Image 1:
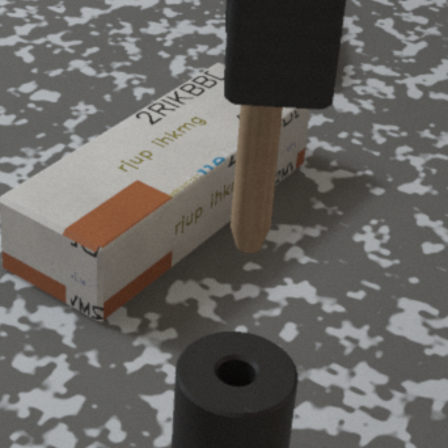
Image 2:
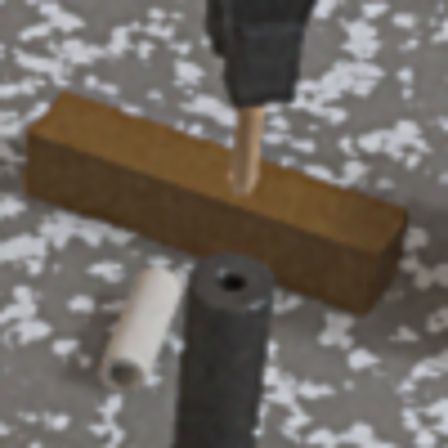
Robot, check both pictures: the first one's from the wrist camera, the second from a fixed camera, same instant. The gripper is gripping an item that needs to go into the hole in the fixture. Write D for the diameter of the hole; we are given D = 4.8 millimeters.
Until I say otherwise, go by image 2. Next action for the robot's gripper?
It's lined up and straight, so slide it straight in.
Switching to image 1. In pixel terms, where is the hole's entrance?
[236, 370]
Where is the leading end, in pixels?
[248, 245]
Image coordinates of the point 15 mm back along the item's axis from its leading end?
[259, 134]
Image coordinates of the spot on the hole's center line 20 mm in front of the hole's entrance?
[249, 240]
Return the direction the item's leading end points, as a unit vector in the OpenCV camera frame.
[-0.05, 0.85, 0.53]
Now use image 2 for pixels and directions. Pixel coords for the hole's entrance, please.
[231, 280]
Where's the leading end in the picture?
[241, 190]
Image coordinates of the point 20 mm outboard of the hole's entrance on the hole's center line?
[241, 186]
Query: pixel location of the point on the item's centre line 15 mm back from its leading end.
[249, 116]
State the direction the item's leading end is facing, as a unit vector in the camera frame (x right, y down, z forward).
[0.00, 0.70, 0.71]
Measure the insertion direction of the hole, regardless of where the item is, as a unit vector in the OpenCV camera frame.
[0.00, 0.70, 0.72]
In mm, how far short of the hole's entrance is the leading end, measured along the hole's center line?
19.4 mm
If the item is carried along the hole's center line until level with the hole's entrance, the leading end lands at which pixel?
[231, 280]
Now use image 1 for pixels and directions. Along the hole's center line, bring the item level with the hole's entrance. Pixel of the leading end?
[237, 370]
